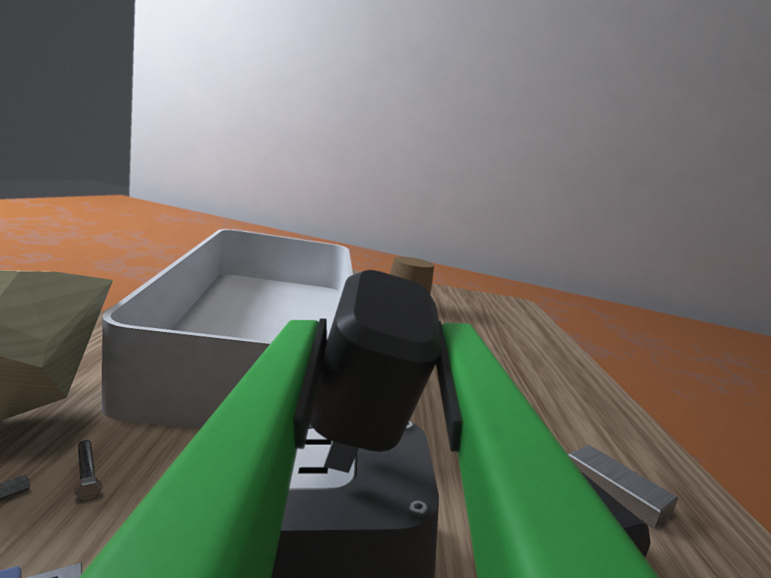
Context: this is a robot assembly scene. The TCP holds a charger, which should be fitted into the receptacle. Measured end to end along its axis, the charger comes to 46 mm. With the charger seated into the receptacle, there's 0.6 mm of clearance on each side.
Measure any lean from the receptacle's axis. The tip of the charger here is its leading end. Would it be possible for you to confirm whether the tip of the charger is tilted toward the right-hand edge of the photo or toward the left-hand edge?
It is tilted toward the left-hand edge.
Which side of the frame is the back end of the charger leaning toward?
Right
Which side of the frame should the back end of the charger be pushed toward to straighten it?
Left
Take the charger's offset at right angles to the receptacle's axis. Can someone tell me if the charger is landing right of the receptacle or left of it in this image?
It's landing right of it.
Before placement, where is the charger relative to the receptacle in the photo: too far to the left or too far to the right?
It's too far to the right.
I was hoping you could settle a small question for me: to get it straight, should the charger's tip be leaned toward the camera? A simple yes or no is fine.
Yes
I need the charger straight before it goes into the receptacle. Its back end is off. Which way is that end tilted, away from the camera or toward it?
Toward the camera.
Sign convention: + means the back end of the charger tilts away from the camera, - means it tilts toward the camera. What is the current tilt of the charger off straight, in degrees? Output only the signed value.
-16
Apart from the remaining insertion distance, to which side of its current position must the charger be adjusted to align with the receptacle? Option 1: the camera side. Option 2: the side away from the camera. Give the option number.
2
